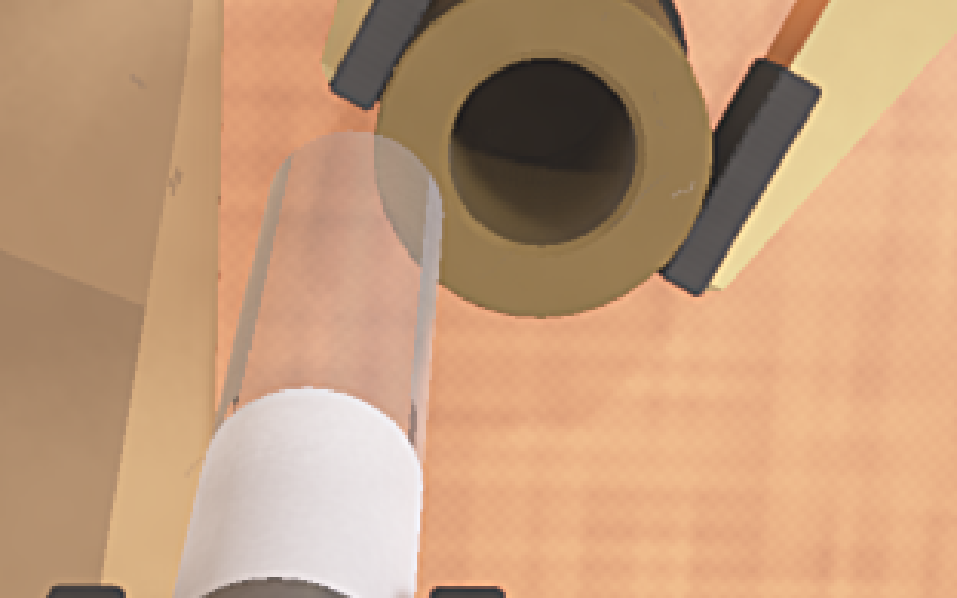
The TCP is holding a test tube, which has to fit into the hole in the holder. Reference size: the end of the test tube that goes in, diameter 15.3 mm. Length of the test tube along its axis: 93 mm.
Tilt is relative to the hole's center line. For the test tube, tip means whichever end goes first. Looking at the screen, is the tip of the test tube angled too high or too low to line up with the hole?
Too high
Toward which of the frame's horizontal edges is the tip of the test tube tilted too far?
Toward the top edge
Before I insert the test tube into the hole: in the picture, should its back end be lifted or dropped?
Lifted
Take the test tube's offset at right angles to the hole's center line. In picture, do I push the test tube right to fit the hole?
Yes
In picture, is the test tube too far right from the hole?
No
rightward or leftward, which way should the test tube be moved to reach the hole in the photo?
rightward
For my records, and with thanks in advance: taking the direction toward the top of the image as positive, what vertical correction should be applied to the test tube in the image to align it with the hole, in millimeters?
+0.8 mm
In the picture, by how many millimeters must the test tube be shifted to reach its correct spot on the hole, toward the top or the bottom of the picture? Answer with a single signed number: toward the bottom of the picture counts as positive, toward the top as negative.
-0.8 mm
